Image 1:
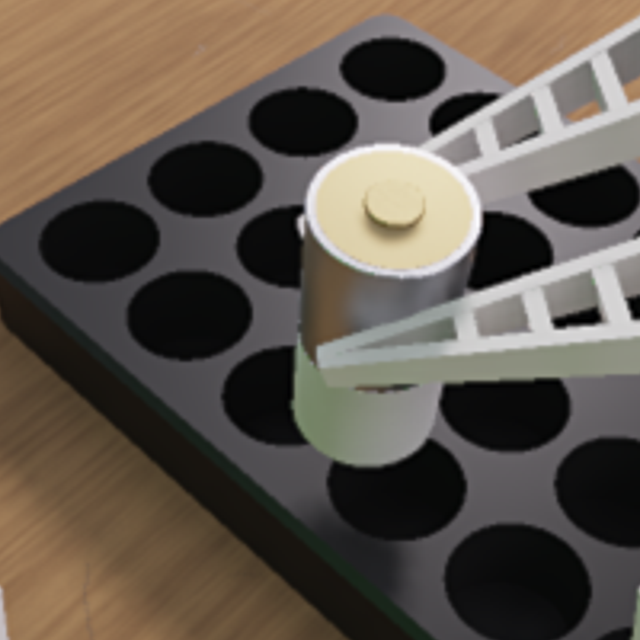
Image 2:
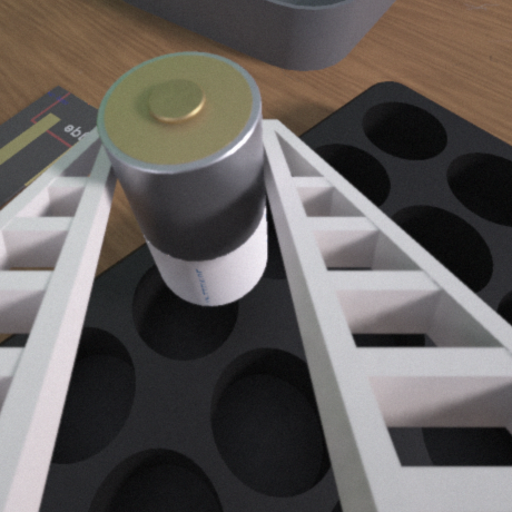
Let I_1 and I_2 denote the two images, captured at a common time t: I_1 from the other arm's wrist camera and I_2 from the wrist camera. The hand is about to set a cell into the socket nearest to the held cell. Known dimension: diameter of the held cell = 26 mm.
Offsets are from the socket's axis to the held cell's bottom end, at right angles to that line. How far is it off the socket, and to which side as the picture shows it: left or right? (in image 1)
7.3 mm to the left
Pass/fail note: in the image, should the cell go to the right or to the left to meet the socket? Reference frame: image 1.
To the right
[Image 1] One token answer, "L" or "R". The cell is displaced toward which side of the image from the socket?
L
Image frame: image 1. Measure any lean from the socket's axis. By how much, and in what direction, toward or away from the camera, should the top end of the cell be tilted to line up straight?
5.3° away from the camera
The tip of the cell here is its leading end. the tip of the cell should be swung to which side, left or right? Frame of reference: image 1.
right
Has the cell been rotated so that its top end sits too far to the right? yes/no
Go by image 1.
yes
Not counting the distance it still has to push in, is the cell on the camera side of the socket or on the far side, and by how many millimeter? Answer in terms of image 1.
On the far side, 5.7 mm.
